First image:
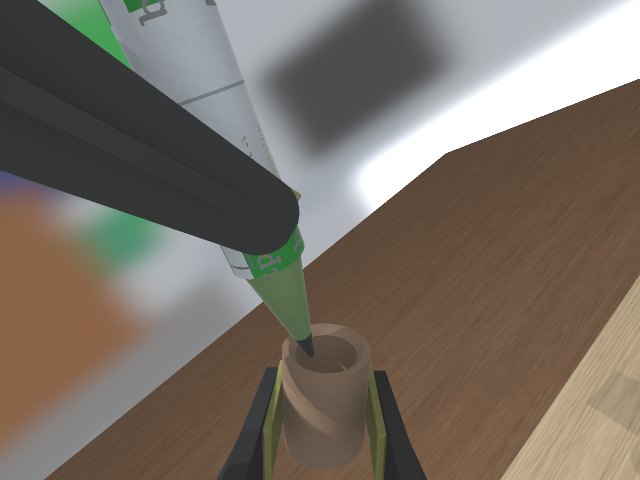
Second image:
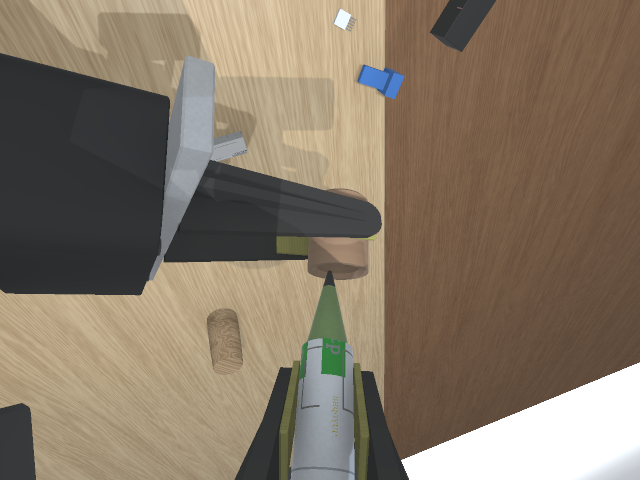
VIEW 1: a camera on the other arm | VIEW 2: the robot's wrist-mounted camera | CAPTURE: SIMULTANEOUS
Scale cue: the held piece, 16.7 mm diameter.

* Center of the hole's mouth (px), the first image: (326, 347)
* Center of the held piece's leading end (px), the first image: (311, 354)
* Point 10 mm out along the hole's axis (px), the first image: (326, 316)
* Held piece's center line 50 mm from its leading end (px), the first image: (235, 178)
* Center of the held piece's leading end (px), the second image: (329, 271)
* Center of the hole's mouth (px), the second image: (337, 271)
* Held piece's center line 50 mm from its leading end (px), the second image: (325, 410)
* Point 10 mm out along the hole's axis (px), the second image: (337, 296)
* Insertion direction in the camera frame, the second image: [0.04, -0.93, 0.36]
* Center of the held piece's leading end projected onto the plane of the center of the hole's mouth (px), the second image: (329, 266)
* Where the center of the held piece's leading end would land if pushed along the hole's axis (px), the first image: (311, 360)

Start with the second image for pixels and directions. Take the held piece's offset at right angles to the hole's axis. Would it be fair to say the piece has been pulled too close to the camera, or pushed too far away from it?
pulled

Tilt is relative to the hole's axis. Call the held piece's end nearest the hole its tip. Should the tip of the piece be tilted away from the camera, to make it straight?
No
